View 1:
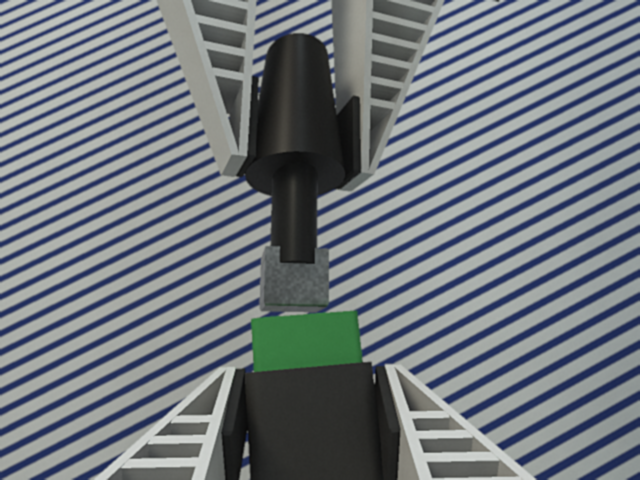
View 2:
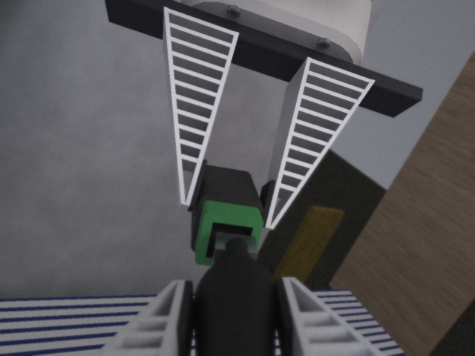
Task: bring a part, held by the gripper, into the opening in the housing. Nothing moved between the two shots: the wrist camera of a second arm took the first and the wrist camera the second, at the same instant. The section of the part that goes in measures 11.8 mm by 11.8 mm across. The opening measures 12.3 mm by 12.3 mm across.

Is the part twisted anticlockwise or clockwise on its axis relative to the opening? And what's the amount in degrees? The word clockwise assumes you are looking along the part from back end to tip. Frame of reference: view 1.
3° anticlockwise
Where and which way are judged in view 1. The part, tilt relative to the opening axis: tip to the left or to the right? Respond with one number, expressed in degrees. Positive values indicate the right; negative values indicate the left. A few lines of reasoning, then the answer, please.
Tip at [292, 309]
50 mm back along its center line: [296, 73]
If it were straight, that would be at [274, 77]
The difference has a component of 21.9 px to the right
At about 4.67 px/mm, that's 21.9 / 4.67 = 4.7 mm
Its back end leans asin(4.7 / 50) = 5° that way, so its tip points to the left
Answer: -5
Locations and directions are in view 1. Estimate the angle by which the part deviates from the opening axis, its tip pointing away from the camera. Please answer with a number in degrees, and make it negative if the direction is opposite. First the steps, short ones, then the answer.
Tip at [292, 309]
50 mm back along its center line: [296, 73]
If it were straight, that would be at [274, 77]
The difference has a component of 3.6 px nearer to the camera
At about 2.65 px/mm, that's 3.6 / 2.65 = 1.4 mm
Its back end leans asin(1.4 / 50) = 2° that way, so its tip points further from the camera
Answer: 2
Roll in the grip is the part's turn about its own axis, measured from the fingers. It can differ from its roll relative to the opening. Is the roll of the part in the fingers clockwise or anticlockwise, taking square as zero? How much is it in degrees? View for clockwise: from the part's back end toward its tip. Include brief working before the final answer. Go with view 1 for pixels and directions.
Across its tip, its midline runs from [262, 308] to [321, 309]
Square in the fingers, that would run from [263, 308] to [319, 310]
So it's rolled about 10° clockwise
Answer: 10° clockwise
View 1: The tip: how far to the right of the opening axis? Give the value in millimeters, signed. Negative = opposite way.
-1.4
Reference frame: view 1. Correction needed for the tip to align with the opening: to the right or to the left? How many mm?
1.4 mm right
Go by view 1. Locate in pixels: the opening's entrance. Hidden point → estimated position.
[300, 320]
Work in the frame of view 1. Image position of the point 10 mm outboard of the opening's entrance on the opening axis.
[296, 268]
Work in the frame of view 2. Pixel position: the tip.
[233, 250]
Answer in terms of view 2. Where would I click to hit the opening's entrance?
[229, 242]
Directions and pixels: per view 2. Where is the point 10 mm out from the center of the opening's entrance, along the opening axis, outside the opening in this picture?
[232, 261]
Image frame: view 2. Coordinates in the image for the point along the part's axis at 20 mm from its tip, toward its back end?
[234, 289]
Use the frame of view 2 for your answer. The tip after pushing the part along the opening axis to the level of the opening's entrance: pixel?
[232, 246]
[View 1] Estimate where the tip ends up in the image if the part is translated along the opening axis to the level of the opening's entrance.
[293, 321]
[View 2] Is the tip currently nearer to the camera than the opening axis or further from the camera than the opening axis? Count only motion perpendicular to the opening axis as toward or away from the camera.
Further
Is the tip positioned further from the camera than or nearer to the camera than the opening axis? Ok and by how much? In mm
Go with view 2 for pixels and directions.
1.5 mm further
